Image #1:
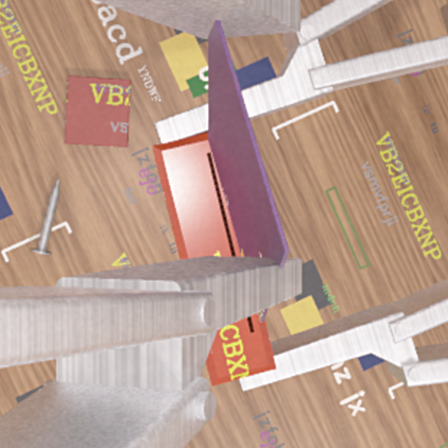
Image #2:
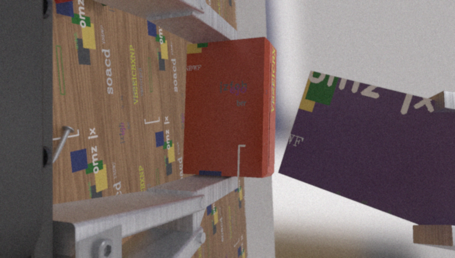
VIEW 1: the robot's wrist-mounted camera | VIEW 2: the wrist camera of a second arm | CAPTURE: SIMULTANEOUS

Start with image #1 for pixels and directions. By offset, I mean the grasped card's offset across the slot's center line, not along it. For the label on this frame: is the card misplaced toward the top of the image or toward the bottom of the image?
Top
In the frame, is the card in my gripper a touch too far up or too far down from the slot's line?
up
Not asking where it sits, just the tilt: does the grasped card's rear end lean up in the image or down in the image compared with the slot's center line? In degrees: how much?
Up, 17°
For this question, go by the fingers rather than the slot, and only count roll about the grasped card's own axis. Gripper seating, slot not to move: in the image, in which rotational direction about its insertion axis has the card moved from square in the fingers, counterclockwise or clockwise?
Counterclockwise
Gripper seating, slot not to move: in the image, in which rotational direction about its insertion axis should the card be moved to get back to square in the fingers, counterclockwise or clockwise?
Clockwise
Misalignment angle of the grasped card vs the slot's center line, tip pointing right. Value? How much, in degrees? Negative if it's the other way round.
+3
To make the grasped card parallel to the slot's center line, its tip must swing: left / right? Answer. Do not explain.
Left
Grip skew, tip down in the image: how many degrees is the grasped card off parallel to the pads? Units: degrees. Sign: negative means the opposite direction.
+16
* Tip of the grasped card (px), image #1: (235, 229)
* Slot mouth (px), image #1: (230, 243)
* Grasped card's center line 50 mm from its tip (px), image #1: (241, 175)
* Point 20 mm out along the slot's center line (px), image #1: (236, 247)
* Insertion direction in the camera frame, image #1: [-0.11, -0.03, 0.99]
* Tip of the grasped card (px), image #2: (294, 122)
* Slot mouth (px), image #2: (269, 114)
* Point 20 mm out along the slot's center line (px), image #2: (308, 113)
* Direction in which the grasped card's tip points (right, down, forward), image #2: [-0.88, -0.29, 0.38]
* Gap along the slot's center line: 13.0 mm
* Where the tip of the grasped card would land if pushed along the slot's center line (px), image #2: (268, 122)
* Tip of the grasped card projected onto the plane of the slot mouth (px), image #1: (231, 227)
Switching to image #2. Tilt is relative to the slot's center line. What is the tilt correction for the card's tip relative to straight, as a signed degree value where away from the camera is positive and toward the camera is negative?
-3°
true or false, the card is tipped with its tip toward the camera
false
